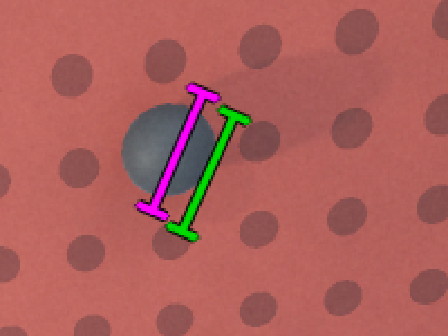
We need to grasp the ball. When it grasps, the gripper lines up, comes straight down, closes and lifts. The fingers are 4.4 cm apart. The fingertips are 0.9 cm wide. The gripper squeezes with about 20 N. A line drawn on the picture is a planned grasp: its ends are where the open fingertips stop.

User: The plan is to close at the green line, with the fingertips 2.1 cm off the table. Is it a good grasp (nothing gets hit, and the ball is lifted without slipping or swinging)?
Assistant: No.
